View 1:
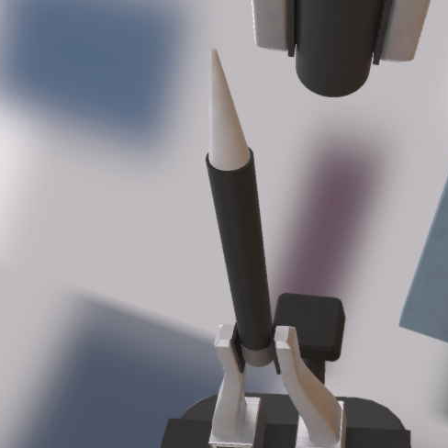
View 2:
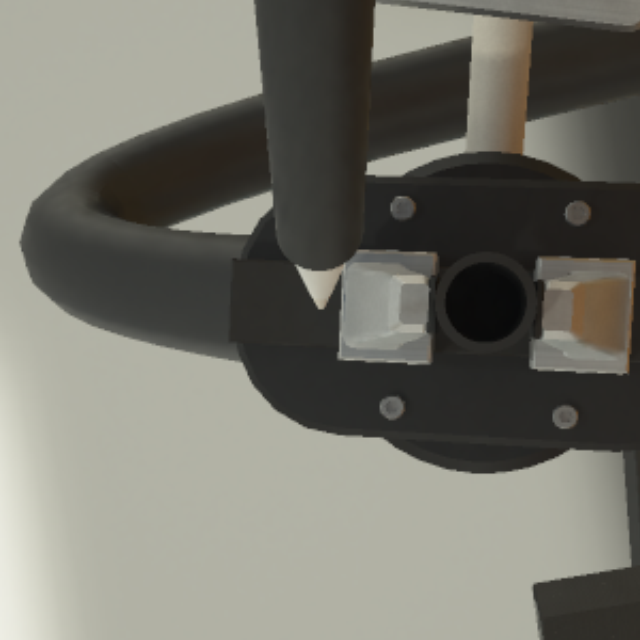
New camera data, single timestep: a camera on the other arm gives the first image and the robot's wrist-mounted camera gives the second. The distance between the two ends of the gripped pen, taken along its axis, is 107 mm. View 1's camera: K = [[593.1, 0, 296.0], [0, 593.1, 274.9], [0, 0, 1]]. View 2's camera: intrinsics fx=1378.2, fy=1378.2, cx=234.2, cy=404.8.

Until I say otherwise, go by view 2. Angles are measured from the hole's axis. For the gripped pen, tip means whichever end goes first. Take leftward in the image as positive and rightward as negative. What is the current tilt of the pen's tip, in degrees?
6°

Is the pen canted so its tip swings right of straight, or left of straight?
Left

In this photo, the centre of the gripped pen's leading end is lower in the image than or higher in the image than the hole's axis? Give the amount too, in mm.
Lower, 0.4 mm

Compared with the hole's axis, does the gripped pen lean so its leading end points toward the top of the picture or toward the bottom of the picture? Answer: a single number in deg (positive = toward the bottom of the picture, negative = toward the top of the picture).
20
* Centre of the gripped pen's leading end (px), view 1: x=213, y=49
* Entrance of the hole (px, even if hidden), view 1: x=332, y=65
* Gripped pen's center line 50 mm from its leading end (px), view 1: x=241, y=232
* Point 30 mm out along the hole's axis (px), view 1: x=324, y=149
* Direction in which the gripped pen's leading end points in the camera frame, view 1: [-0.03, -0.64, -0.77]
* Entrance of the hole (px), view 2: x=485, y=302
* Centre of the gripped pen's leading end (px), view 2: x=321, y=305
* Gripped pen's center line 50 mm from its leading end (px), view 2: x=317, y=137
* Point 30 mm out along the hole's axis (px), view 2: x=486, y=298
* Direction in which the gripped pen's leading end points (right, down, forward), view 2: [0.07, 0.29, 0.95]
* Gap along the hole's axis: 0.3 mm
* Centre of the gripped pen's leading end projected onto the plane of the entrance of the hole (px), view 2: x=321, y=305
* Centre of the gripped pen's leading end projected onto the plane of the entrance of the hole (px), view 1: x=213, y=48

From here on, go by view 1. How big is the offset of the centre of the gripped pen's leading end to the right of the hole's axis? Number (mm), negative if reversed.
-22.4
